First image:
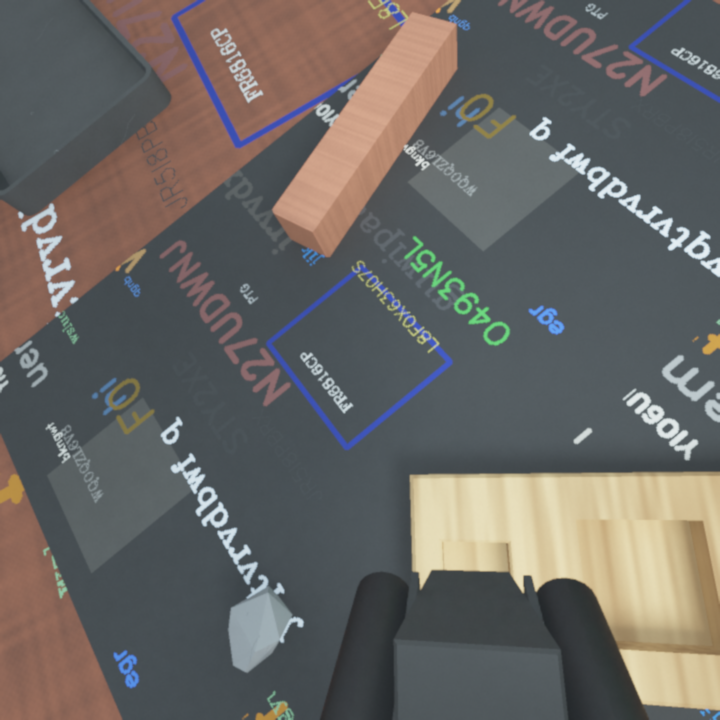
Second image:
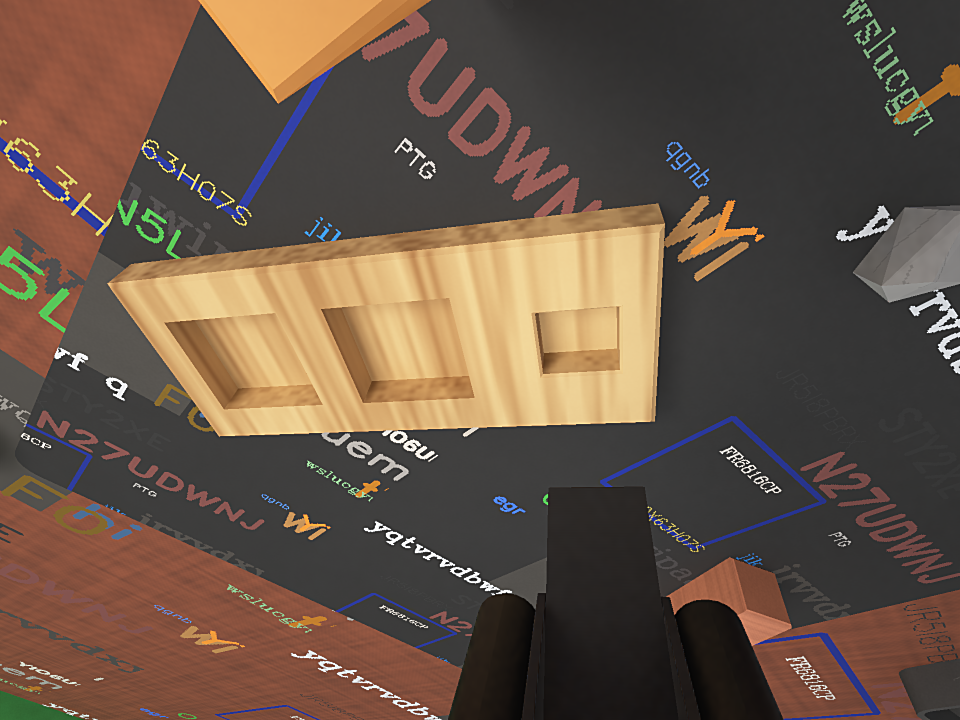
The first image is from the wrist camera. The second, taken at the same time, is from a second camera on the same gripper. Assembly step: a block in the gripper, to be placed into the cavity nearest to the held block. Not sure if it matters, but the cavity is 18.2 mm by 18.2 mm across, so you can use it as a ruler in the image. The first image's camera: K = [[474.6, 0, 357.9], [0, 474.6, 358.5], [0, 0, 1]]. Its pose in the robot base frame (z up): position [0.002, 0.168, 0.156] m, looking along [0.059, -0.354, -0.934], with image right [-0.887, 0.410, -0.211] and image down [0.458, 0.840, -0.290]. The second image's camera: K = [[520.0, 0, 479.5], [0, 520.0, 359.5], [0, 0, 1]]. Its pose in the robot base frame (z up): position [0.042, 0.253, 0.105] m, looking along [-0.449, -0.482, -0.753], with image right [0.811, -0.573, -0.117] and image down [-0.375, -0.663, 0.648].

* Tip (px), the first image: (472, 612)
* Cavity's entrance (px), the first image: (476, 577)
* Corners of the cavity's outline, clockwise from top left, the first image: (441, 541), (508, 542), (514, 616), (445, 612)
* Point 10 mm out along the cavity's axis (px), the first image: (477, 583)
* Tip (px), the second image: (597, 512)
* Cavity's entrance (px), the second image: (578, 344)
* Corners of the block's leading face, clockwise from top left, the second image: (548, 486), (644, 485), (642, 537), (556, 536)
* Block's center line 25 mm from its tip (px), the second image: (607, 683)
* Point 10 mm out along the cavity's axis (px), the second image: (580, 373)
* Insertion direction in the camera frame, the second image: [0.12, -0.65, 0.75]
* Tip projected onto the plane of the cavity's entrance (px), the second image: (586, 343)
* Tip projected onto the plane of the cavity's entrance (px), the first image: (470, 578)
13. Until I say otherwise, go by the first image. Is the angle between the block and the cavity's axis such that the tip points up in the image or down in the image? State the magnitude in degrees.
0 deg
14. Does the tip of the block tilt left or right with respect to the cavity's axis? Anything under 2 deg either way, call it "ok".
ok
